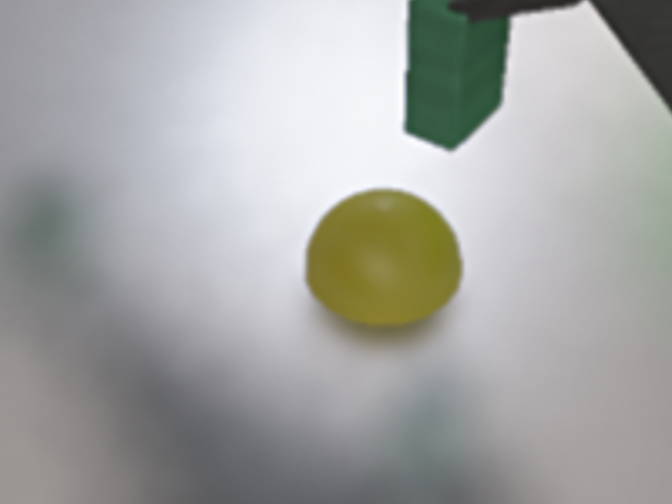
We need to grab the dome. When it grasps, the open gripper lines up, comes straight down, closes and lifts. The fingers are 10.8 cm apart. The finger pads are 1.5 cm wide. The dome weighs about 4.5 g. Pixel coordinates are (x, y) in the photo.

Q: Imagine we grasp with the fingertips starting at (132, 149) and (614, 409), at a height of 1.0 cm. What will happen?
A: It slips out of the fingers as they lift.
